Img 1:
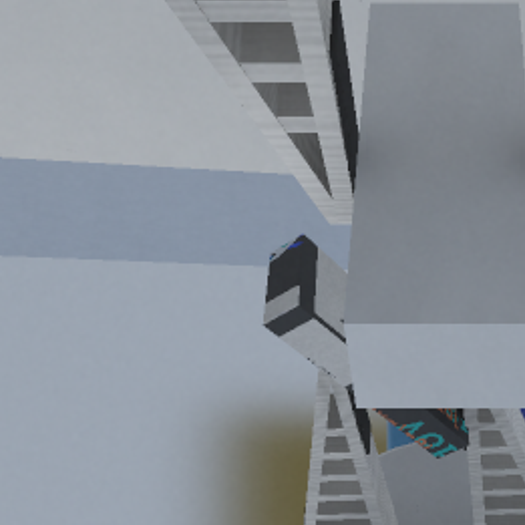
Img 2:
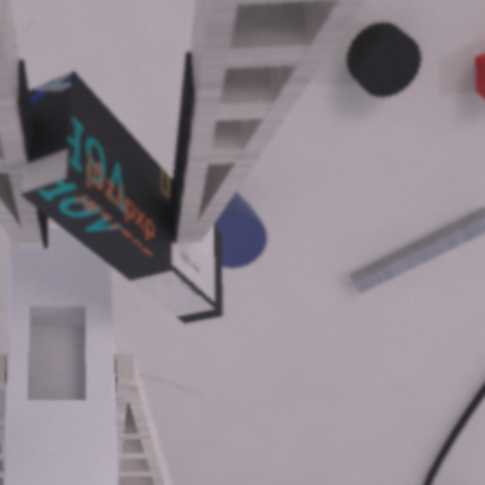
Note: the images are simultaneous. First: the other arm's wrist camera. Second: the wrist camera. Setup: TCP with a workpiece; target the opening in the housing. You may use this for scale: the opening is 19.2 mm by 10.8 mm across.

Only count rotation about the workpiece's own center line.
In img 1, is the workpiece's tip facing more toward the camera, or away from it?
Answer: toward

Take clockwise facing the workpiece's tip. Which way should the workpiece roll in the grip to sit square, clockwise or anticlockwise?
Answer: clockwise

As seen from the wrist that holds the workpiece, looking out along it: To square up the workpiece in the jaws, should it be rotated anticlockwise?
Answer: yes

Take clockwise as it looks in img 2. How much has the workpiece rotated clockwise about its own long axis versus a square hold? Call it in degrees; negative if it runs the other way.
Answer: 4
